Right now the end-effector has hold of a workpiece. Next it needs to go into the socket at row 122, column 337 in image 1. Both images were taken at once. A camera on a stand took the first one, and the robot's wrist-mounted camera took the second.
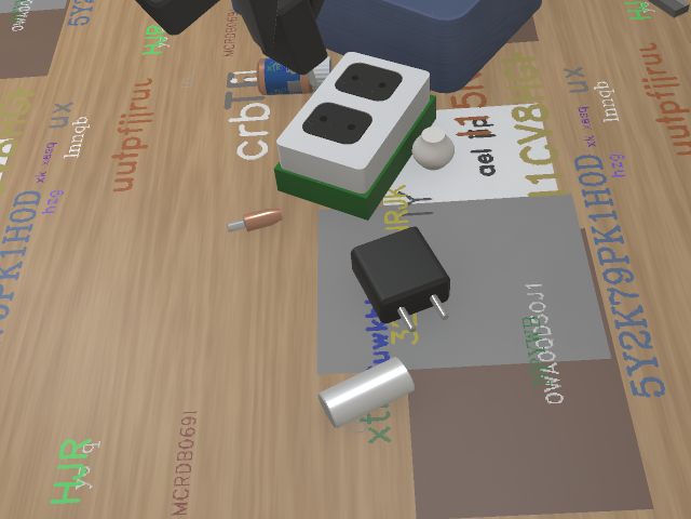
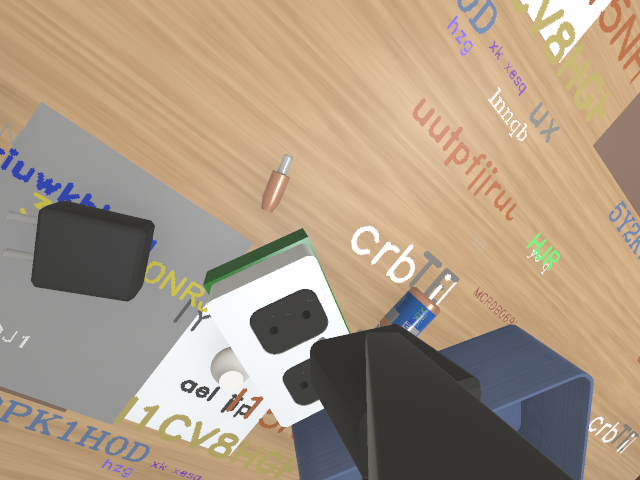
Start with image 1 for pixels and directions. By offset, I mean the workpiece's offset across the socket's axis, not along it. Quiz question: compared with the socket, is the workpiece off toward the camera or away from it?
Away from it
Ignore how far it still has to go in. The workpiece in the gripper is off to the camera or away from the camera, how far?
Away from the camera, 13 mm.
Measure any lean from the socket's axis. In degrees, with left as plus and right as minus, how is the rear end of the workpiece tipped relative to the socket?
+11°
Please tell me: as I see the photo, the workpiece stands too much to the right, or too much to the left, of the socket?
Too much to the left
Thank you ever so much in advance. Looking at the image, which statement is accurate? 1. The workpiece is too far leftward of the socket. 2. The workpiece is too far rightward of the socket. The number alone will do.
1
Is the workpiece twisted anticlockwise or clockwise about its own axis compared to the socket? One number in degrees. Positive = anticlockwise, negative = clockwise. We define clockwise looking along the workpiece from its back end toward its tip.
-22
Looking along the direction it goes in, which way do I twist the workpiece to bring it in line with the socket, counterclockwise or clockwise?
Twist it 22° counterclockwise.
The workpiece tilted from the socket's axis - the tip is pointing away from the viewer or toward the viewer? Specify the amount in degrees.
2° toward
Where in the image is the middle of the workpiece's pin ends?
[303, 77]
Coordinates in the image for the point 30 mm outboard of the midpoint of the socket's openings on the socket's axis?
[333, 83]
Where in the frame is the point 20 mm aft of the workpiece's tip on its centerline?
[293, 50]
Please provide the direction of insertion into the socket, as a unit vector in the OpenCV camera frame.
[0.08, 0.65, 0.76]
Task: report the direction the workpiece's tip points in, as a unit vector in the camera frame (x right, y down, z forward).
[0.27, 0.63, 0.73]
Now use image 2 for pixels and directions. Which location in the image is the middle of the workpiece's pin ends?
[341, 337]
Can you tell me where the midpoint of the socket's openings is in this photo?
[290, 322]
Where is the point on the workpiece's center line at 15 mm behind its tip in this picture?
[356, 352]
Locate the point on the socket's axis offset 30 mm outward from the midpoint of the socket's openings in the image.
[299, 360]
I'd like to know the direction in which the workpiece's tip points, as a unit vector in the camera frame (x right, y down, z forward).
[-0.35, -0.15, 0.93]
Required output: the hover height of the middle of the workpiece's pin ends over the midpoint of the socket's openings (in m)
0.026
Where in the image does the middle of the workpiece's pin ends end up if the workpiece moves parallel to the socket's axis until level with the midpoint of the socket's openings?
[327, 308]
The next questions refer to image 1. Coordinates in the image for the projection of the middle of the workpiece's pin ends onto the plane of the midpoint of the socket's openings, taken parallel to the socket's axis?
[308, 111]
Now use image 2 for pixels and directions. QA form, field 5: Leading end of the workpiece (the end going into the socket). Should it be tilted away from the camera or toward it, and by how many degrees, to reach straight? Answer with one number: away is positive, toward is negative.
-6°
